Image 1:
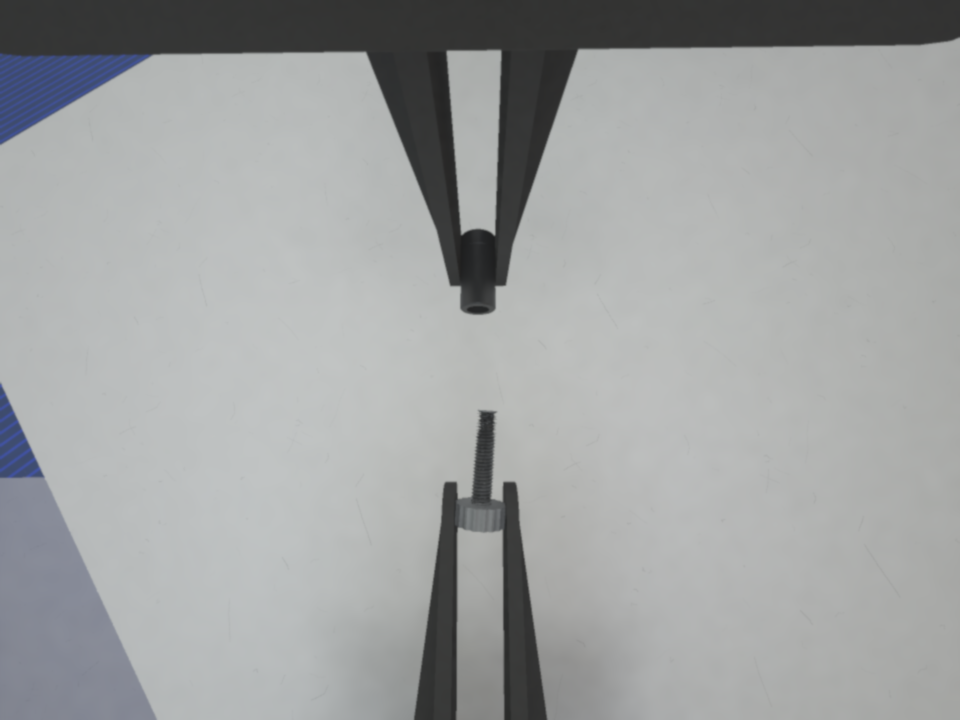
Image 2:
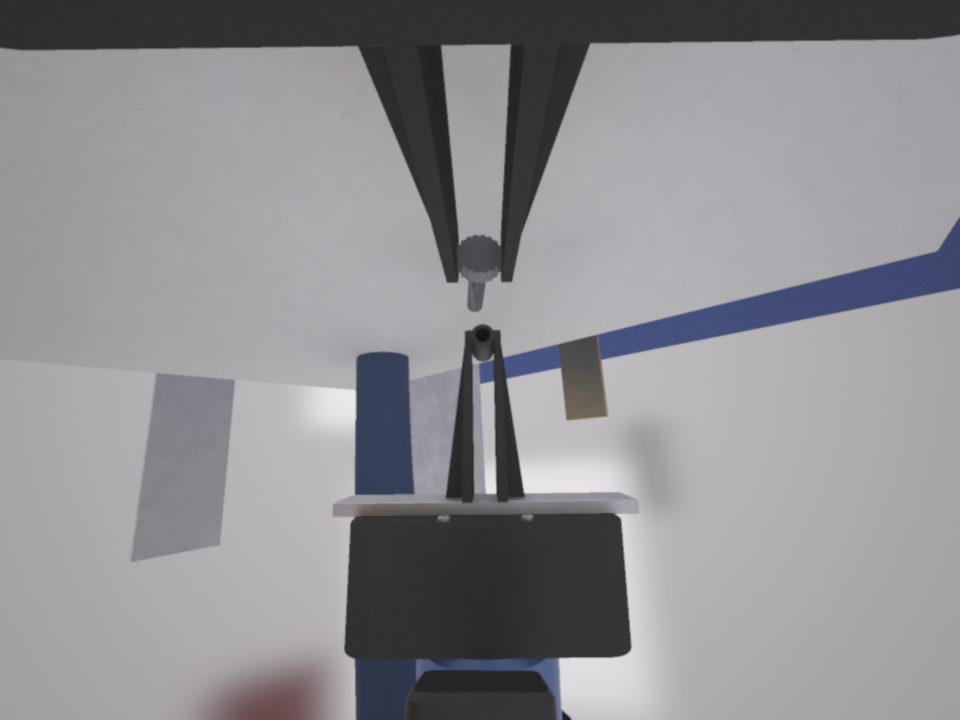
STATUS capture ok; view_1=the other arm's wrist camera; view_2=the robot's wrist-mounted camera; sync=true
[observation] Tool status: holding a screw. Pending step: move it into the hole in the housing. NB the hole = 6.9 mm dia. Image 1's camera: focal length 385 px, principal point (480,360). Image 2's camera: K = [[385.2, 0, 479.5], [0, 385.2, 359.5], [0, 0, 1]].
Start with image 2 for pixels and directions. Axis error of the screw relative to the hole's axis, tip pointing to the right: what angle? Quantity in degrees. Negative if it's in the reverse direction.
-4
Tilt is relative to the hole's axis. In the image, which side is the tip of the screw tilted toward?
Left
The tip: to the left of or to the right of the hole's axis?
left
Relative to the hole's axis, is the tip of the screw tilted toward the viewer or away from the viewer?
toward
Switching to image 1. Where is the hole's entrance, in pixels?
(478,309)
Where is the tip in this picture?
(487,410)
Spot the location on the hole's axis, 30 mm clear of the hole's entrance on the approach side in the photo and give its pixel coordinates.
(478,409)
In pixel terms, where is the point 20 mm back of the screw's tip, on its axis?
(482,482)
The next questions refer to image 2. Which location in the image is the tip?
(474,305)
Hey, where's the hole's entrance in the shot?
(482,334)
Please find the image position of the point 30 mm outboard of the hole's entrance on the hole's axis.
(482,305)
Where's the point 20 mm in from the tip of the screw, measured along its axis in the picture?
(477,274)
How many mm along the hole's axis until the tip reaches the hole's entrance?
30 mm
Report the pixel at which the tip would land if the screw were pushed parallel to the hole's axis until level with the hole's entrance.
(476,335)
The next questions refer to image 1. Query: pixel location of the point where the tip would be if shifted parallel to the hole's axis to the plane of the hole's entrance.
(487,309)
